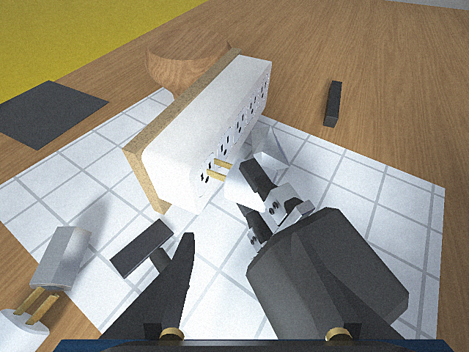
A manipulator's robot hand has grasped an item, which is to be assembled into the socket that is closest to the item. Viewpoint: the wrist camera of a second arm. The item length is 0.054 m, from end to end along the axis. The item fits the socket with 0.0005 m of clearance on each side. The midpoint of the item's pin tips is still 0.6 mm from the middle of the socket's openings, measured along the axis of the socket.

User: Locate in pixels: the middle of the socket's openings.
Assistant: (206, 175)

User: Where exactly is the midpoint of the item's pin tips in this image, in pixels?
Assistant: (210, 170)

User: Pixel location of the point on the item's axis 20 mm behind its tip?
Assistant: (232, 178)

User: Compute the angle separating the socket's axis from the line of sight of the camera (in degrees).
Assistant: 70

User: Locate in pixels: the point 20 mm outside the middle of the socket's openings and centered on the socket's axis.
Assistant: (228, 183)

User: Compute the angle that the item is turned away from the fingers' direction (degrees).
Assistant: 38

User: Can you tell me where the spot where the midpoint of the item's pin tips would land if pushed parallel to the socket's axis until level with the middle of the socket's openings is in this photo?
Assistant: (210, 169)

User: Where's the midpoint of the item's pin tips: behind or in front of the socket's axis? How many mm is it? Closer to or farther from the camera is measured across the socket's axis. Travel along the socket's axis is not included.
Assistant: Unclear from this view: somewhere between 1.0 mm behind and 12.0 mm behind. A closer look or another angle would help.
